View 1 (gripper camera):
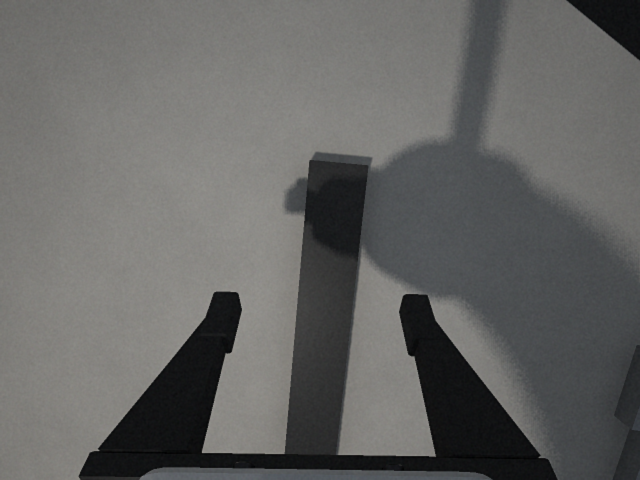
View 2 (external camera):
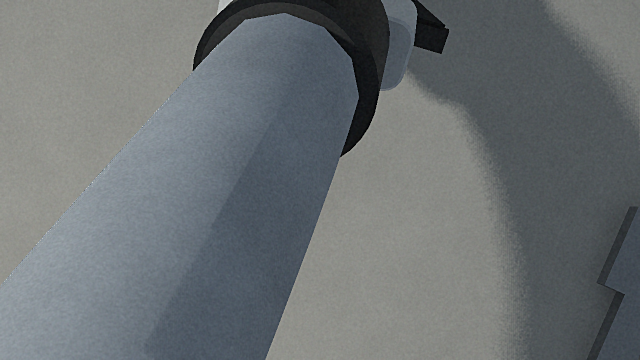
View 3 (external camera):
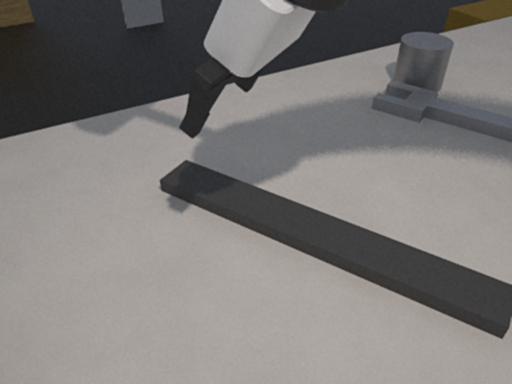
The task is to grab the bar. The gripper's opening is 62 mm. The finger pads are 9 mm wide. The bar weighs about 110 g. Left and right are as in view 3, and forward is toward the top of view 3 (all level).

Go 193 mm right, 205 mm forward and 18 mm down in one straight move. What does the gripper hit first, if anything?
Nothing
